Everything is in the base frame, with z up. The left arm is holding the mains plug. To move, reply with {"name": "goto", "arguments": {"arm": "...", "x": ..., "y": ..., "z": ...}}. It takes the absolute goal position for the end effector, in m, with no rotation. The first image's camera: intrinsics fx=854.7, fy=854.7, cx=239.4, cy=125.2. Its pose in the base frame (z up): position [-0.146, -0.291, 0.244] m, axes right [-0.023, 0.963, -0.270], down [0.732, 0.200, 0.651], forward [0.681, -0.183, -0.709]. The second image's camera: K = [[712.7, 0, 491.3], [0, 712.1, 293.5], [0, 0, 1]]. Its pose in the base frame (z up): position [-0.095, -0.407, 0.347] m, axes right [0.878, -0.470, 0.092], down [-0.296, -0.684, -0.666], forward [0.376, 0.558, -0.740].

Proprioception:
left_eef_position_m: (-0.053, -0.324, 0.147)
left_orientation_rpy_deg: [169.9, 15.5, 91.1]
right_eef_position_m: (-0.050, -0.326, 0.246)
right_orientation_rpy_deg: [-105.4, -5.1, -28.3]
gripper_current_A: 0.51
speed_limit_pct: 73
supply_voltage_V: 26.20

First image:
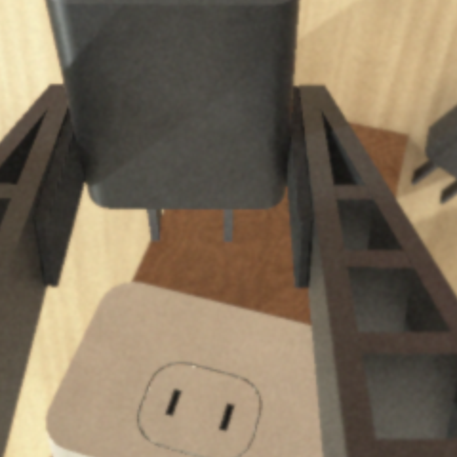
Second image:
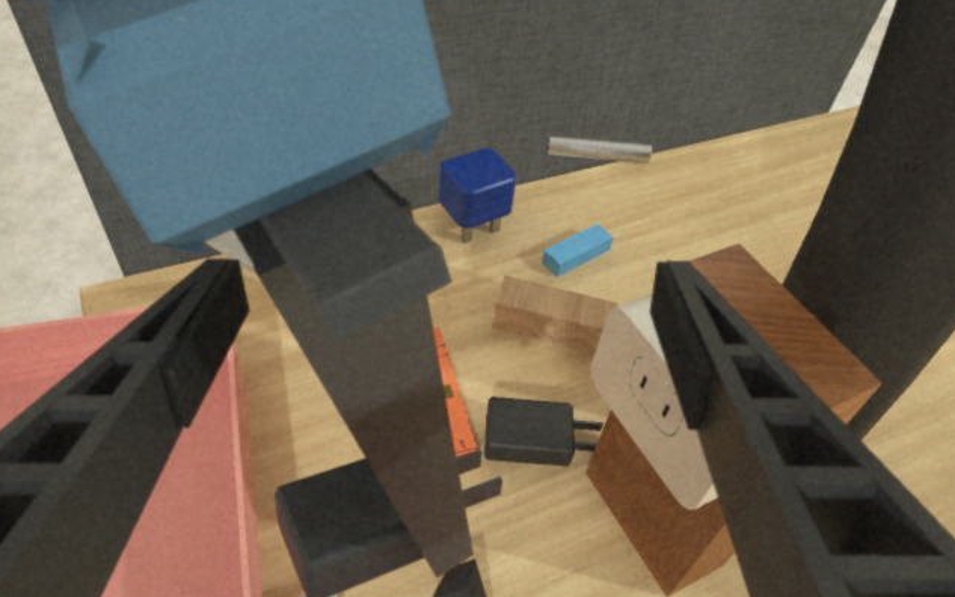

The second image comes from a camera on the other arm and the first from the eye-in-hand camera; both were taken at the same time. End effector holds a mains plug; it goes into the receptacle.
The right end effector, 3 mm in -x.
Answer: {"name": "goto", "arguments": {"arm": "right", "x": -0.053, "y": -0.326, "z": 0.246}}

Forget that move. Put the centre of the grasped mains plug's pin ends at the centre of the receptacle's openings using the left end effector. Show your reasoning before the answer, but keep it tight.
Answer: Now at (-0.053, -0.324, 0.147)
Move by (0.064, 0.001, 0.000)
x: -0.053 + 0.064 = 0.011
y: -0.324 + 0.001 = -0.323
z: 0.147 + 0.000 = 0.147
Final answer: {"name": "goto", "arguments": {"arm": "left", "x": 0.011, "y": -0.323, "z": 0.147}}
